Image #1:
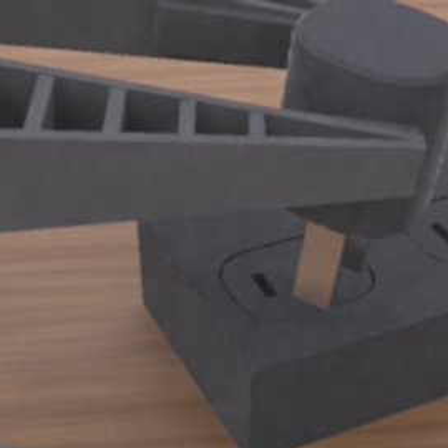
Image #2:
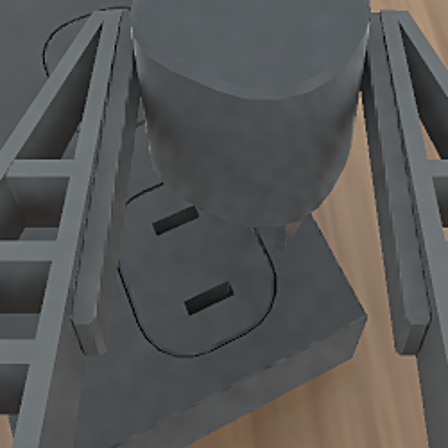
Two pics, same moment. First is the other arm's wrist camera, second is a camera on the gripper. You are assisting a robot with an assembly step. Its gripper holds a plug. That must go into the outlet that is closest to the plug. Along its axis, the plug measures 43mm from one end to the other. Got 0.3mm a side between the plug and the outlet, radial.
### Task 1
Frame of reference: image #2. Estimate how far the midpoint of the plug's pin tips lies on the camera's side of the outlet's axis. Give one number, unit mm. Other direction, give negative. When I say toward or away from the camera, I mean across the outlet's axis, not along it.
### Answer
-3.9
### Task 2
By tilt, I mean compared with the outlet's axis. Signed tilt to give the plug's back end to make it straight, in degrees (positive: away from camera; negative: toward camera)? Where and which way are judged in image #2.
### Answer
-7.0°
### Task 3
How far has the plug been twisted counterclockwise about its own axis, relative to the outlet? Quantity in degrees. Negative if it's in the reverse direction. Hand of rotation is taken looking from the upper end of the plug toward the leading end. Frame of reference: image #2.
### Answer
35.8
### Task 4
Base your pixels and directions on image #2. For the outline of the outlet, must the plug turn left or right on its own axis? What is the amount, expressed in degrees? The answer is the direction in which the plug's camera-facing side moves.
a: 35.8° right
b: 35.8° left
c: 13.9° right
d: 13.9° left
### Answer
b
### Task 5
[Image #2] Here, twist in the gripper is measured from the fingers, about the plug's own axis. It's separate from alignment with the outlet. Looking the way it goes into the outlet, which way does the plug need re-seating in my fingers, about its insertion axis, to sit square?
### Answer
Counterclockwise
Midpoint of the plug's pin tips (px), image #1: (328, 284)
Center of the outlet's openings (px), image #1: (296, 275)
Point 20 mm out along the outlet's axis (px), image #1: (302, 175)
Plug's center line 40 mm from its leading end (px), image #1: (380, 57)
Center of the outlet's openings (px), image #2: (192, 257)
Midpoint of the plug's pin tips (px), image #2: (250, 214)
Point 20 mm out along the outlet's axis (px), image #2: (183, 199)
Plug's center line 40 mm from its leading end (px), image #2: (250, 23)
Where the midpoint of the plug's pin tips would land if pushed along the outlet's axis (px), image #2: (250, 227)
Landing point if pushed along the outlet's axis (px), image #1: (326, 307)
